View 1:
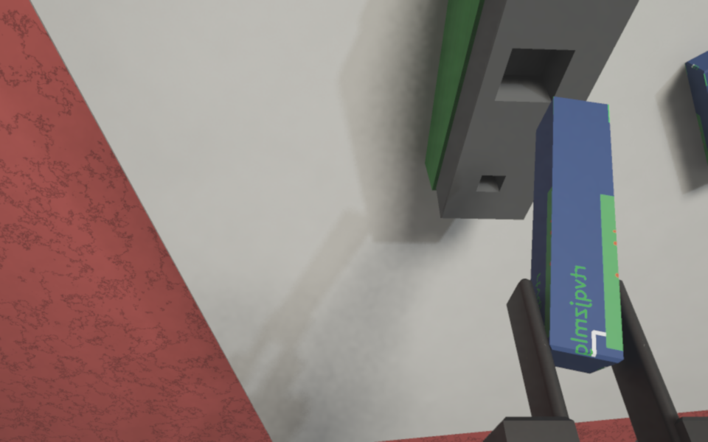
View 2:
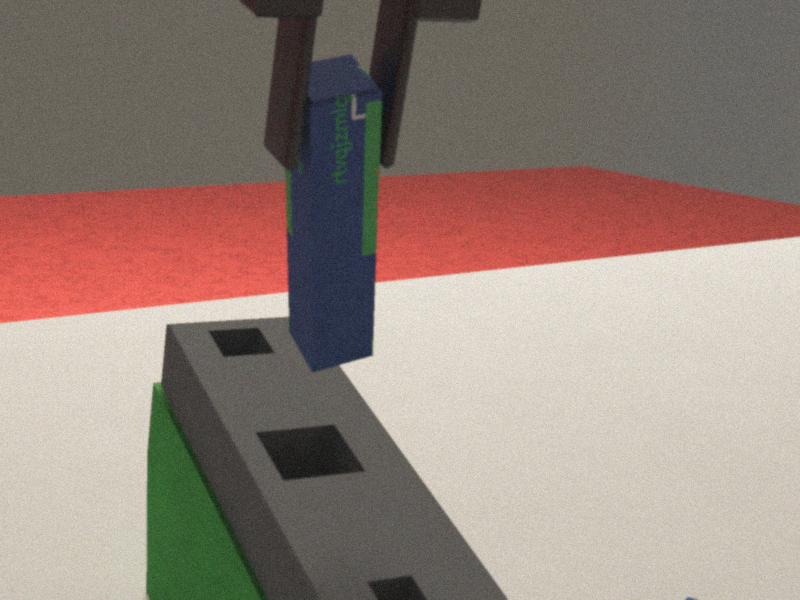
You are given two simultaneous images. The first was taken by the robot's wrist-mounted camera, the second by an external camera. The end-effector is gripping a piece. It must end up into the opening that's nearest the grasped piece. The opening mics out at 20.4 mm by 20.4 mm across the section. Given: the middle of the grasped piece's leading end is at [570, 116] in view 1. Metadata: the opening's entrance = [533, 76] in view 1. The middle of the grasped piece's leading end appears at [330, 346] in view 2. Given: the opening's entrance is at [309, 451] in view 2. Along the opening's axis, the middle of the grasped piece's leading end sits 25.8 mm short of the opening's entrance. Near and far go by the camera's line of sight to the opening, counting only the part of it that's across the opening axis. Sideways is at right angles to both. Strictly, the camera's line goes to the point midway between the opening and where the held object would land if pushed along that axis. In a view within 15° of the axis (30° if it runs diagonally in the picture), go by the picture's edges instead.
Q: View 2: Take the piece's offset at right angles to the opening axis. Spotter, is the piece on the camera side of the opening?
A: No

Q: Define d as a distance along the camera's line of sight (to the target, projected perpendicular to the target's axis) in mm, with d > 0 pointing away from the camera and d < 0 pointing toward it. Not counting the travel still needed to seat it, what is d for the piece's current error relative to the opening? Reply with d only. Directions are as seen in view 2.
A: 5.3

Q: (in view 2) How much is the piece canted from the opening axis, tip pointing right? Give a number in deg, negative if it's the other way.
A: 6

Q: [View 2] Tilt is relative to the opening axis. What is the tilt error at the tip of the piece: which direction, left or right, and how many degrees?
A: Right, 6°

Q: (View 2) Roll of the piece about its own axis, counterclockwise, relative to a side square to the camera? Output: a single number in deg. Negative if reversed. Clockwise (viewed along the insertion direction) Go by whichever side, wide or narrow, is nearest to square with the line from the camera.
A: 22

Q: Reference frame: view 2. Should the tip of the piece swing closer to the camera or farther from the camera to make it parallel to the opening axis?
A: closer

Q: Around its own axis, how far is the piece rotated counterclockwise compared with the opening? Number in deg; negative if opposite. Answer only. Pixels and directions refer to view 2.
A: 2

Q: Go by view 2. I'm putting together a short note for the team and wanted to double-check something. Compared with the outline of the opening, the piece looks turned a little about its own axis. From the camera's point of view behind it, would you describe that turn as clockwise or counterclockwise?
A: Counterclockwise
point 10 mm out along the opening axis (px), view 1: [540, 95]
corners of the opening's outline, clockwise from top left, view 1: [512, 48], [575, 50], [551, 102], [494, 100]
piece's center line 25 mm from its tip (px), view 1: [570, 186]
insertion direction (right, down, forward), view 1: [0.00, -0.79, 0.62]
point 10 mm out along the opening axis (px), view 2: [315, 415]
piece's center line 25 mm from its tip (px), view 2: [331, 262]
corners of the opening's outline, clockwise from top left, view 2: [255, 432], [334, 424], [365, 471], [283, 480]
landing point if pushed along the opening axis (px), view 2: [316, 440]
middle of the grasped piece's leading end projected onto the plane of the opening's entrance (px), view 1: [547, 65]

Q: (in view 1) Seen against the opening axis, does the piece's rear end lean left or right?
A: left

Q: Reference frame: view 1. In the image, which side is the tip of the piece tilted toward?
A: Right
